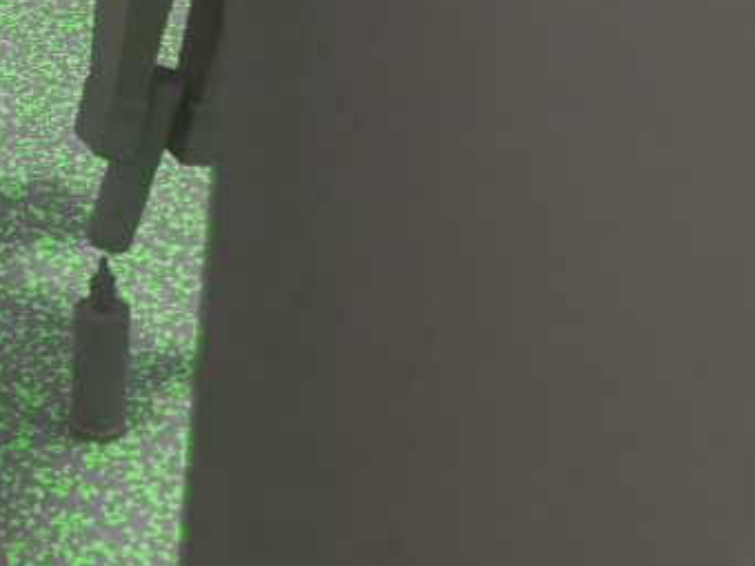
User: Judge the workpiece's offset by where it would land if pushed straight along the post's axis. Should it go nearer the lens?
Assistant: No
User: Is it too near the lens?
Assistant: Yes
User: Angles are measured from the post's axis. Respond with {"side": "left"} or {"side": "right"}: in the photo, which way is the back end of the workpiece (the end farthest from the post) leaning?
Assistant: {"side": "right"}
